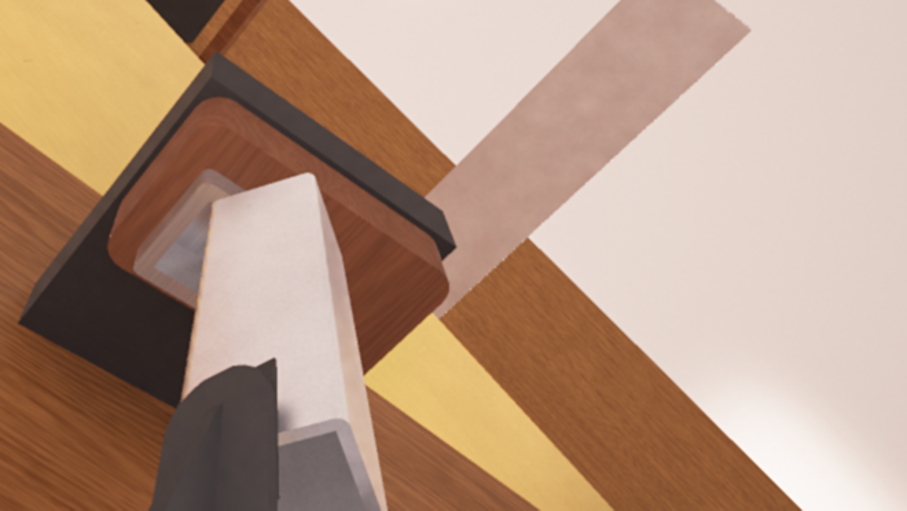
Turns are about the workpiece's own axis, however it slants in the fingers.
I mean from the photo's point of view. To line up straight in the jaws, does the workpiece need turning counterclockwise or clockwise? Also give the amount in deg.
14 deg counterclockwise
